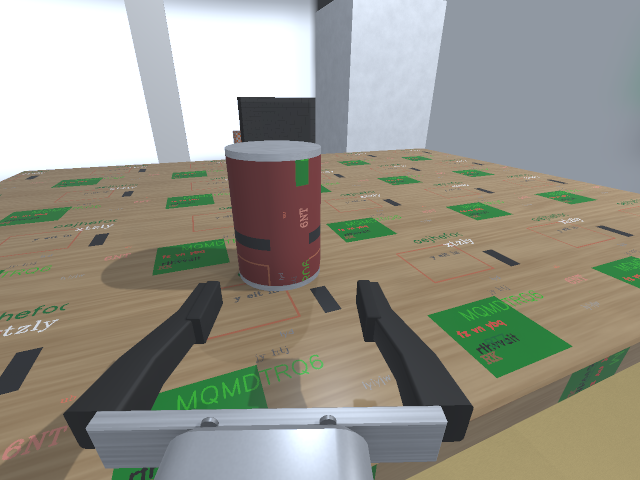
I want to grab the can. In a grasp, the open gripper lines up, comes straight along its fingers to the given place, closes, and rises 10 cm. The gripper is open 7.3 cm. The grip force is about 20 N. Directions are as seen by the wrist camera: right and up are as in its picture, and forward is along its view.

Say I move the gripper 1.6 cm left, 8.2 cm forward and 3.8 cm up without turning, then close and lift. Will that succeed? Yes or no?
No

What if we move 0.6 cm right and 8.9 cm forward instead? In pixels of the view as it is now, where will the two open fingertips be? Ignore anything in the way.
(263, 273) and (351, 273)

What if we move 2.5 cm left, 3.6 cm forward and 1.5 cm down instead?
(202, 305) and (312, 304)
